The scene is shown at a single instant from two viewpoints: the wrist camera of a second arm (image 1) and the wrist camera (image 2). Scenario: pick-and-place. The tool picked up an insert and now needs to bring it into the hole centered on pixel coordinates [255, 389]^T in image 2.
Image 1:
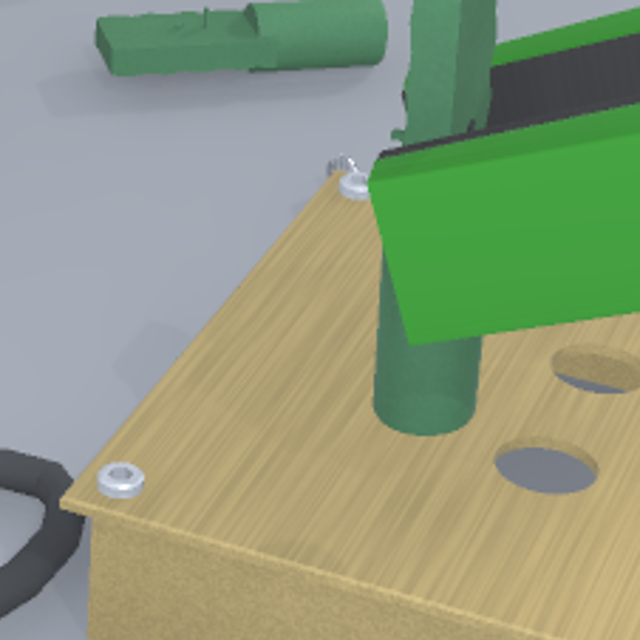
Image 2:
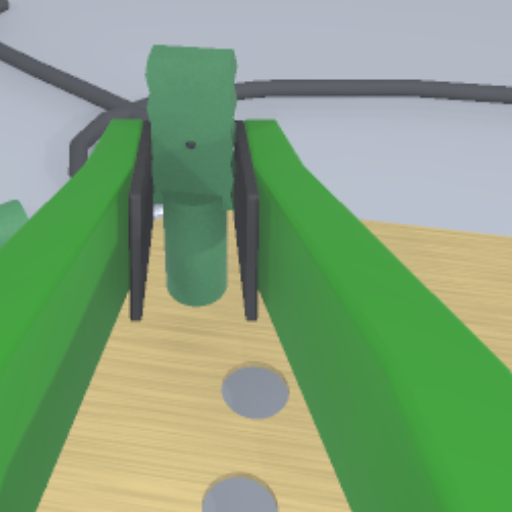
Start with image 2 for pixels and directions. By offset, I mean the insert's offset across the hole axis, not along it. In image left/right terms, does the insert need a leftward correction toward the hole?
No
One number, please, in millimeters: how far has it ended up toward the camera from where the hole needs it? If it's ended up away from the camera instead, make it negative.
-14.6 mm
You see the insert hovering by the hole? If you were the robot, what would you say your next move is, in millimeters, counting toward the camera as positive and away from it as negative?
+14.6 mm
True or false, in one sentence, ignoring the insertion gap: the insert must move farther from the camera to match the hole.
False, it must not move farther from the camera.
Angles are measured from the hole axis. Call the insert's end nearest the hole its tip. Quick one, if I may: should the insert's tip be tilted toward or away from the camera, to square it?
Away
